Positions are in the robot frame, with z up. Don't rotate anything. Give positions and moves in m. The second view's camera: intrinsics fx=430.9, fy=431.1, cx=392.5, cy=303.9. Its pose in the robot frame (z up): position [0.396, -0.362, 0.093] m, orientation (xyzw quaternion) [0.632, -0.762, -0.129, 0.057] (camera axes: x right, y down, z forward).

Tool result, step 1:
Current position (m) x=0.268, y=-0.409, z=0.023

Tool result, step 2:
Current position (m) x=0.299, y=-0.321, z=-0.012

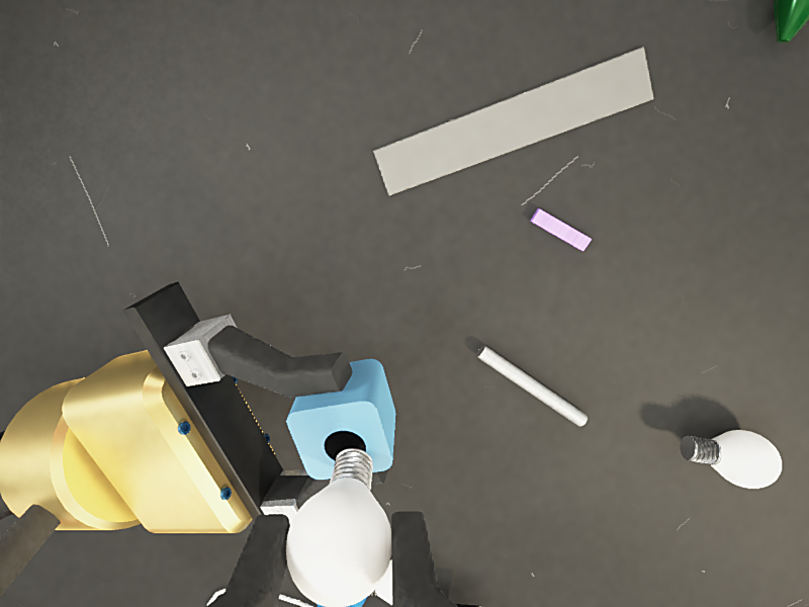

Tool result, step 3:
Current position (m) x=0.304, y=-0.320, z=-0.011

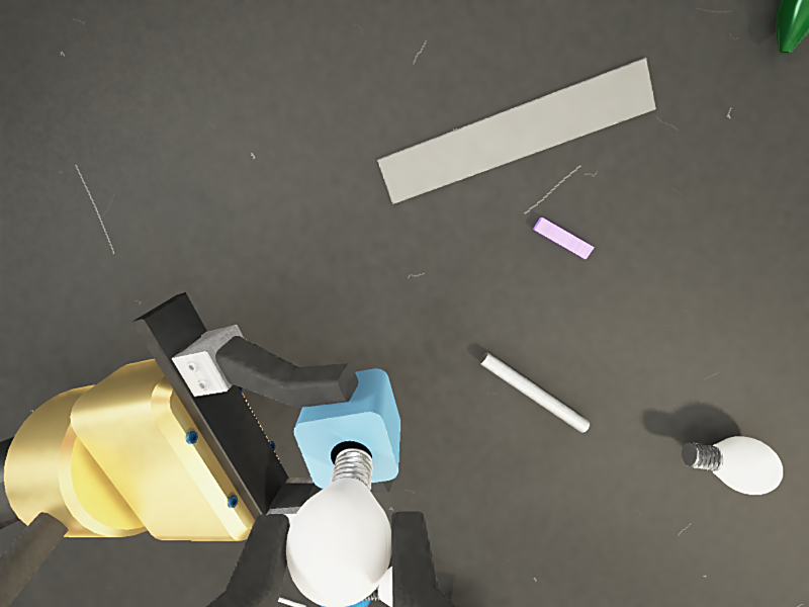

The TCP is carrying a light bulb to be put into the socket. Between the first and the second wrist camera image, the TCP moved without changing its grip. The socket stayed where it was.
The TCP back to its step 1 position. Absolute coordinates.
x=0.268, y=-0.409, z=0.023

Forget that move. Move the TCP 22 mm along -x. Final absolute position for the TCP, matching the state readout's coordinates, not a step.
x=0.282, y=-0.320, z=-0.011
